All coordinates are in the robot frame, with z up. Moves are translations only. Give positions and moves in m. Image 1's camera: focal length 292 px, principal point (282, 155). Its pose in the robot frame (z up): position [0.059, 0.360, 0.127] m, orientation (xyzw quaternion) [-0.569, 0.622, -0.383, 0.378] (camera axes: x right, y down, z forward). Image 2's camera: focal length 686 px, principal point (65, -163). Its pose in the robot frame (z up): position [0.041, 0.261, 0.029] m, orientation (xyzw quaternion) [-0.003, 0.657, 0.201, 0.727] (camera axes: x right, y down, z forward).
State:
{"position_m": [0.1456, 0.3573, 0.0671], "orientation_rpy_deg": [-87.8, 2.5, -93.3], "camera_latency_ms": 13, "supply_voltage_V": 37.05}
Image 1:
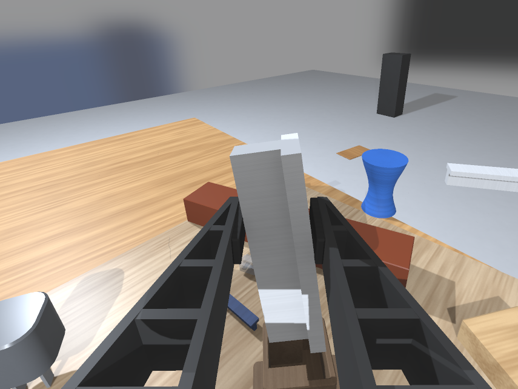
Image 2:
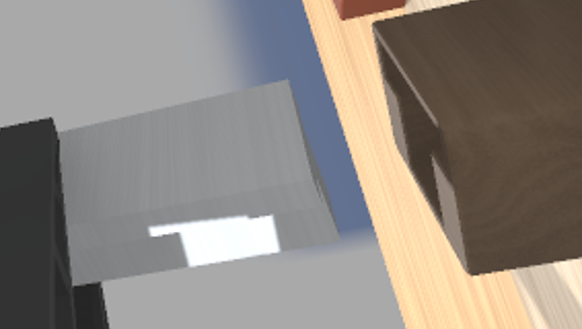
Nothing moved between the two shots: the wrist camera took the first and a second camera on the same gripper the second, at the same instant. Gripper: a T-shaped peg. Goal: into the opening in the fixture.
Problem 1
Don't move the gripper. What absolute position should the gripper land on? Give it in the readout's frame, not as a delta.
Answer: [0.1456, 0.3573, 0.0671]
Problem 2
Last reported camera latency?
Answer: 13 ms
